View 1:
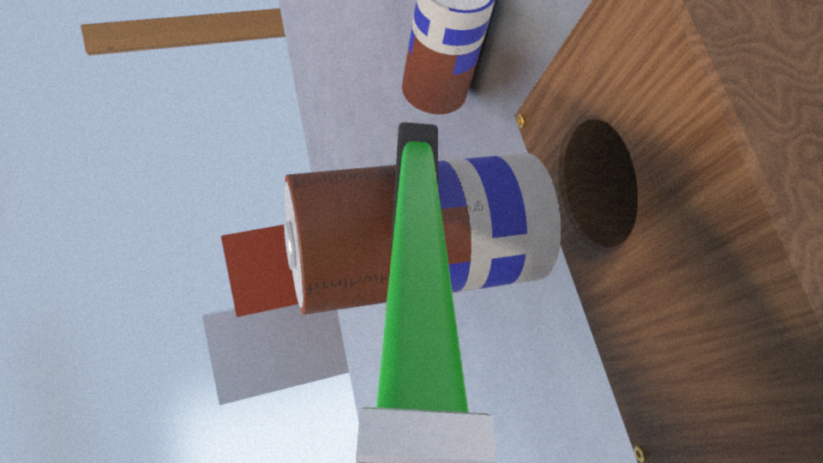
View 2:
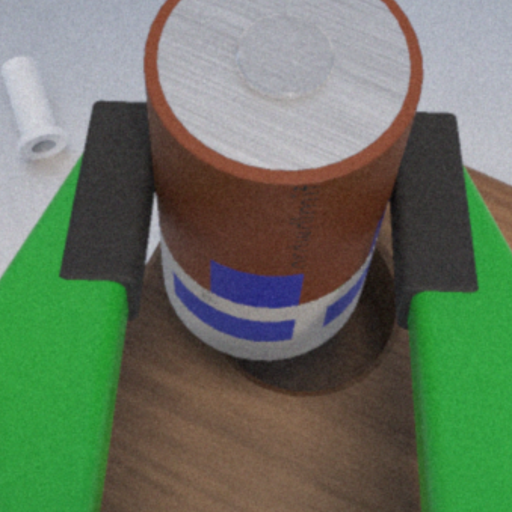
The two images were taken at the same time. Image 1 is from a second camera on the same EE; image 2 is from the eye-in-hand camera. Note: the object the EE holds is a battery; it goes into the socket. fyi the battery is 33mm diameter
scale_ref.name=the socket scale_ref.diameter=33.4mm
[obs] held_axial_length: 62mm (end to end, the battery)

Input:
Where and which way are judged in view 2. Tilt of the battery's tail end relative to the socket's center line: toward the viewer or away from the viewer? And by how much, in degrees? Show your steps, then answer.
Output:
Tip at [263, 265]
50 mm back along its center line: [279, 107]
If it were straight, that would be at [266, 130]
The difference has a component of 23.7 px away from the viewer
At about 7.1 px/mm, that's 23.7 / 7.1 = 3.3 mm
Its tail end leans asin(3.3 / 50) = 4° that way, so its tip points toward the viewer
Final answer: Away, 4 degrees
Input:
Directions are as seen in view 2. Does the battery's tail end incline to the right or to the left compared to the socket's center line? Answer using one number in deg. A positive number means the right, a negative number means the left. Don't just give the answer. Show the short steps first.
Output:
Tip at [263, 265]
50 mm back along its center line: [279, 107]
If it were straight, that would be at [266, 130]
The difference has a component of 11.3 px to the right
At about 7.99 px/mm, that's 11.3 / 7.99 = 1.4 mm
Its tail end leans asin(1.4 / 50) = 2° that way, so its tip points to the left
Final answer: 2
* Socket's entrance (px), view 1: [594, 184]
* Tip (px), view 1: [530, 216]
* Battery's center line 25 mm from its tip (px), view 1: [439, 227]
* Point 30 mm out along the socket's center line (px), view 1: [488, 204]
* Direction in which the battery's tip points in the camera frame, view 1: [0.96, -0.11, 0.27]
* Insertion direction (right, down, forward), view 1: [0.94, -0.18, 0.29]
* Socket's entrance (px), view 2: [304, 297]
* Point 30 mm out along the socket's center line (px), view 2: [312, 237]
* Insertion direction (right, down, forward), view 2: [-0.03, 0.41, 0.91]
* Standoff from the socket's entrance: 16.7 mm
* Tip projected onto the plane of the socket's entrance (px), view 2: [263, 297]
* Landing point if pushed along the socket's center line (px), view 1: [586, 205]
